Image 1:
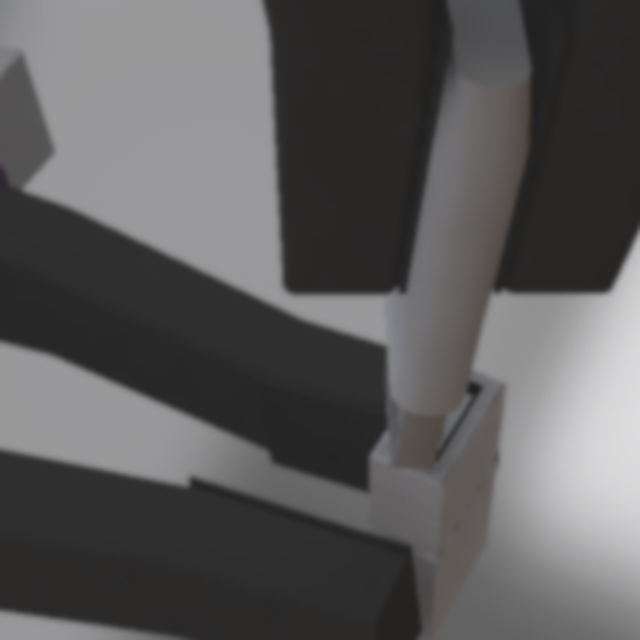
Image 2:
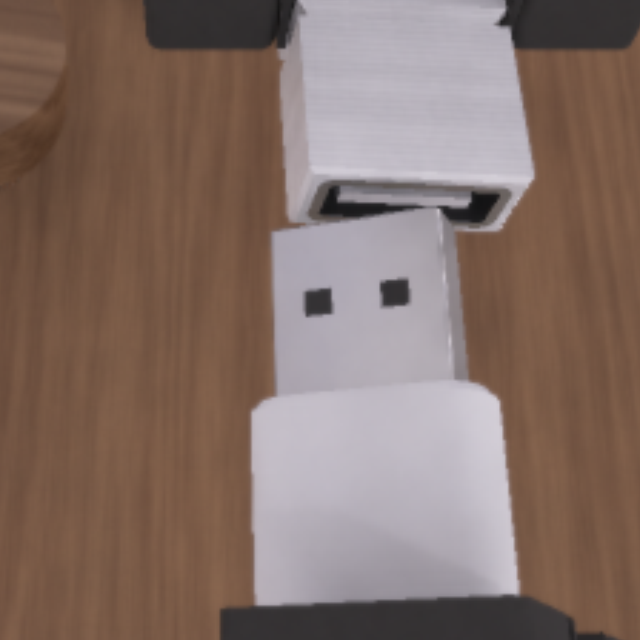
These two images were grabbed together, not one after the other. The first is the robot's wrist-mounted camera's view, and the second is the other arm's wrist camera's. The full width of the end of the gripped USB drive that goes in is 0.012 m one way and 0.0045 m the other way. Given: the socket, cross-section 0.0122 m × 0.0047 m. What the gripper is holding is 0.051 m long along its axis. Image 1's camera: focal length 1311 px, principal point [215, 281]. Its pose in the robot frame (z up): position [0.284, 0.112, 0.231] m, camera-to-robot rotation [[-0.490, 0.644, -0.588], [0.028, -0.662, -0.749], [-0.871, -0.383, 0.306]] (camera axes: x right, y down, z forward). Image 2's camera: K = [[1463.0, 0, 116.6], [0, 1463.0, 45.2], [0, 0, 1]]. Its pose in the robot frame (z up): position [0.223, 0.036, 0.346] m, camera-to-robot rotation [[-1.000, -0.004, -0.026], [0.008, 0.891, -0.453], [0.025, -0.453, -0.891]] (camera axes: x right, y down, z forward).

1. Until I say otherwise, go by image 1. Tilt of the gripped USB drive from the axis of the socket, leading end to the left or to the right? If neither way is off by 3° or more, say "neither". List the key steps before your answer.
Leading end at [408, 420]
50 mm back along its center line: [486, 40]
If it were straight, that would be at [427, 19]
The difference has a component of 60.3 px to the right
At about 13.46 px/mm, that's 60.3 / 13.46 = 4.5 mm
Its rear end leans asin(4.5 / 50) = 5° that way, so its leading end points to the left
Answer: left
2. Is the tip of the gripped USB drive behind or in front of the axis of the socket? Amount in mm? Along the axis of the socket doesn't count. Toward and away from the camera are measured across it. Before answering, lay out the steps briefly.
Image 1: leading end at [408, 420], socket at [440, 417]
Image 2: leading end at [361, 227], socket at [408, 204]
Let g be the gap along the axis, d the offset away from image 1's camera, and s the offset to the right in image 1
s ≈ -3.2 mm
In image 1 it looks -0.6 mm out along the axis: 0.61 g + 0.79 d + 0.01 s = -0.6
In image 2 it looks 1.3 mm out along the axis: 0.89 g - 0.05 d + 0.45 s = 1.3
Solving: g = 2.9 mm, d = -3.0 mm
Answer: in front, 3.0 mm
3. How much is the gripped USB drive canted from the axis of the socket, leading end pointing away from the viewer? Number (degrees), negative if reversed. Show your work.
If it were straight, the gripped USB drive would be seen about 37° from end-on
It's seen about 35° from end-on
Its rear end leans 37 - 35 = 2° toward the viewer, so its leading end points away from the viewer
Answer: 2
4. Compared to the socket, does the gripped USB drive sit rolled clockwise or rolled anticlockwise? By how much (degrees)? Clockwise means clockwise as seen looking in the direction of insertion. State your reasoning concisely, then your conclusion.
Across its leading end, its midline runs from [387, 419] to [430, 421]
Matched to the socket, that would run from [389, 410] to [428, 430]
So it's rolled about 30° anticlockwise
Answer: anticlockwise, 30°
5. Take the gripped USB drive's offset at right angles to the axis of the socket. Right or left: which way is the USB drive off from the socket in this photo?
It's off to the left.
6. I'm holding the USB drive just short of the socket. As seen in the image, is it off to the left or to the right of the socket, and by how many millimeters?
To the left, 3.2 mm
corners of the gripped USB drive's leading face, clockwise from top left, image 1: [384, 373], [426, 374], [434, 470], [389, 469]
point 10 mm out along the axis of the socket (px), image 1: [444, 356]
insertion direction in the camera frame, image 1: [0.08, 0.69, 0.72]
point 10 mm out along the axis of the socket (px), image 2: [423, 336]
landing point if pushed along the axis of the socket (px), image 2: [358, 190]
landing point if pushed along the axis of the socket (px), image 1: [408, 437]
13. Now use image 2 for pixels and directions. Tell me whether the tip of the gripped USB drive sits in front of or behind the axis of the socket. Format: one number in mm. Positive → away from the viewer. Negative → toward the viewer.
-2.8
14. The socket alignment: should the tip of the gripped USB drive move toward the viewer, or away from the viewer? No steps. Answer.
away
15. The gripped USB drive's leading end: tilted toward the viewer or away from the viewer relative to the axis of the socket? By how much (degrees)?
toward, 5°
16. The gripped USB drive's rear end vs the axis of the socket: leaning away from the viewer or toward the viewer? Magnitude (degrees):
away, 5°
